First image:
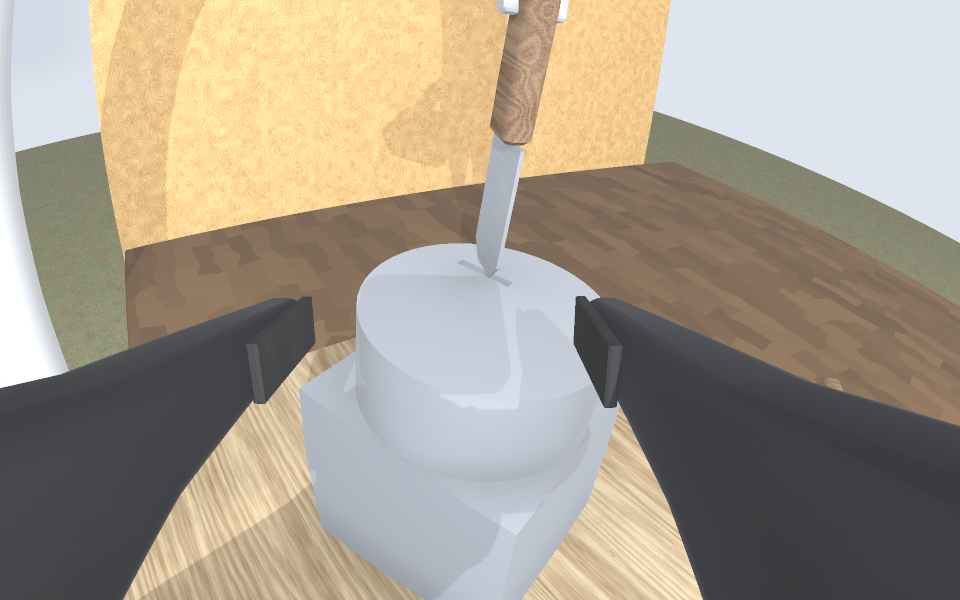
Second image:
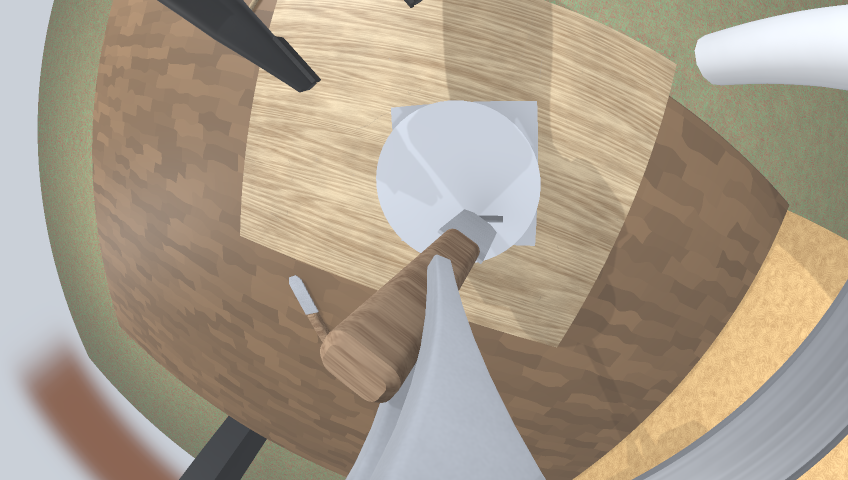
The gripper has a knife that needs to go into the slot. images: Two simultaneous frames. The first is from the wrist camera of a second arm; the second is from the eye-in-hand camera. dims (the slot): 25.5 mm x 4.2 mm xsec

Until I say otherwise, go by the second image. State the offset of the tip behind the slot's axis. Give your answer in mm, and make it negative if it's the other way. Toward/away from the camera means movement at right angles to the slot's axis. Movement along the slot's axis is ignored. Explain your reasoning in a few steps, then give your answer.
The second image: tip at [482, 219], slot at [481, 218]
The first image: tip at [484, 267], slot at [484, 272]
Let g be the gap along the axis, d the offset away from the second image's camera, and s the offset to the right in the second image
s ≈ 0.2 mm
In the second image it looks 0.2 mm out along the axis: 0.3 g + 0.95 d = 0.2
In the first image it looks 2.1 mm out along the axis: 0.86 g + 0.35 d + 0.36 s = 2.1
Solving: g = 2.6 mm, d = -0.6 mm
So: -0.6

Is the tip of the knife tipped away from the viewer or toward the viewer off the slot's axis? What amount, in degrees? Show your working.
If it were straight, the knife would be seen about 17° from end-on
It's seen about 14° from end-on
Its back end leans 17 - 14 = 3° toward the viewer, so its tip points away from the viewer
So: 3 deg away

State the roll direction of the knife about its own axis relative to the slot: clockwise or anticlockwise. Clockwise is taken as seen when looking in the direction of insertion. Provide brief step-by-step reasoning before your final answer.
Across its tip, its midline runs from [473, 213] to [490, 225]
Matched to the slot, that would run from [471, 218] to [492, 219]
So it's rolled about 34° clockwise
So: Clockwise

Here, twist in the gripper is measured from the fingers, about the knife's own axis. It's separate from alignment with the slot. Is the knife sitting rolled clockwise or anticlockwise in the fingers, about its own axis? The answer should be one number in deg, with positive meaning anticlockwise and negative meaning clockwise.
-3

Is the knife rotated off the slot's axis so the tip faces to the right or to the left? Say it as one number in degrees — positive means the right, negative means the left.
5

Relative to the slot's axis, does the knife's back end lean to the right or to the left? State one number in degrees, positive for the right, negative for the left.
-5
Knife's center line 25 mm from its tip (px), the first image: [494, 216]
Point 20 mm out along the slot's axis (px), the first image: [492, 230]
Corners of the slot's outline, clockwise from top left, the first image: [457, 262], [462, 259], [512, 282], [507, 286]
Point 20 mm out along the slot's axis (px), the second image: [478, 229]
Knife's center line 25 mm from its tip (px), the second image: [474, 228]
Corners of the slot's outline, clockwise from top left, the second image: [460, 214], [502, 215], [502, 222], [461, 221]
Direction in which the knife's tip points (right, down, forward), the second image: [0.33, -0.26, 0.91]
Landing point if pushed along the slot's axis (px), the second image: [482, 218]
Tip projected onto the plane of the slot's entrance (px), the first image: [483, 272]

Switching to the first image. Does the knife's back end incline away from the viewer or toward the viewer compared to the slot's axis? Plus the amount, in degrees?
6 deg toward

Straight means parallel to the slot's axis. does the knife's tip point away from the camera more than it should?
yes

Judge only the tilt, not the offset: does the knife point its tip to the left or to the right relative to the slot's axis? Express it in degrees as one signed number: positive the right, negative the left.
-1
